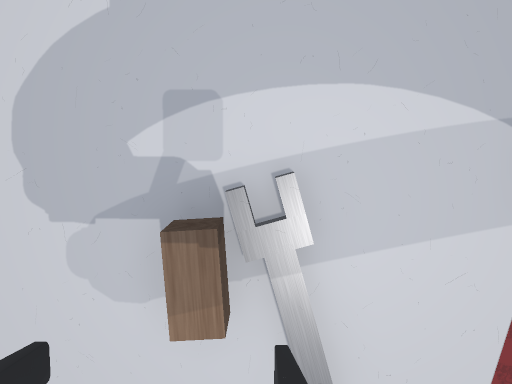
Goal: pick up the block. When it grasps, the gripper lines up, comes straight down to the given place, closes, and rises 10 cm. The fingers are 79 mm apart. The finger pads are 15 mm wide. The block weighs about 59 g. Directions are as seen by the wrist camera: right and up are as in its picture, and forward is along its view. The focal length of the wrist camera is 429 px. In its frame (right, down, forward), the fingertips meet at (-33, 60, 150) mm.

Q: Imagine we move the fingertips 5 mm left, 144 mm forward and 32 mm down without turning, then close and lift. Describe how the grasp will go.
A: It's held firmly, and lifts cleanly.
